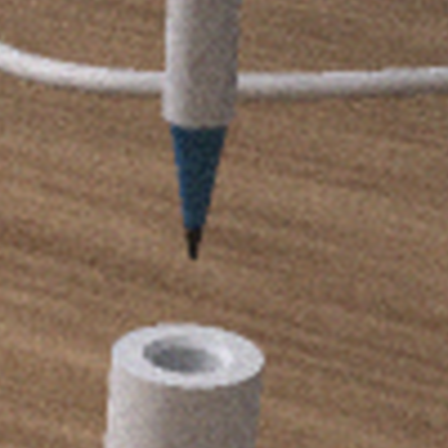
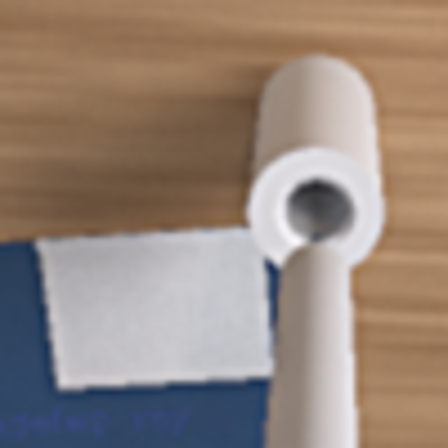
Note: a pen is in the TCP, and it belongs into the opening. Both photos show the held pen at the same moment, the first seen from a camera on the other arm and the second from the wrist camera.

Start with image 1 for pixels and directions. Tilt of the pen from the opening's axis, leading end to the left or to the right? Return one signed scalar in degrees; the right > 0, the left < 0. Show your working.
Leading end at (192, 258)
30 mm back along its center line: (203, 24)
If it were straight, that would be at (212, 19)
The difference has a component of 8.4 px to the left
At about 8.61 px/mm, that's 8.4 / 8.61 = 1.0 mm
Its rear end leans asin(1.0 / 30) = 2° that way, so its leading end points to the right
=> 2
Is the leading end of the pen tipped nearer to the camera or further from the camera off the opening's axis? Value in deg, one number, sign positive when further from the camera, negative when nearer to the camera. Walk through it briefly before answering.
Leading end at (192, 258)
30 mm back along its center line: (203, 24)
If it were straight, that would be at (212, 19)
The difference has a component of 5.5 px nearer to the camera
At about 2.2 px/mm, that's 5.5 / 2.2 = 2.5 mm
Its rear end leans asin(2.5 / 30) = 5° that way, so its leading end points further from the camera
=> 5
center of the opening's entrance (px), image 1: (188, 354)
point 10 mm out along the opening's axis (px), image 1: (194, 278)
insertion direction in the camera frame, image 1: [-0.10, 0.97, 0.24]
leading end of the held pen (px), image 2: (315, 238)
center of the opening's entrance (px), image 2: (315, 213)
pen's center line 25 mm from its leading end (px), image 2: (314, 289)
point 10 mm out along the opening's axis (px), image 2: (315, 237)
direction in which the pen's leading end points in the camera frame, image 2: [0.01, -0.35, 0.94]
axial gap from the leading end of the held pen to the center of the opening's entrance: 12.8 mm
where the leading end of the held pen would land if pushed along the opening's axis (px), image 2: (316, 207)
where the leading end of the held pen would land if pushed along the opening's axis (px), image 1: (185, 357)
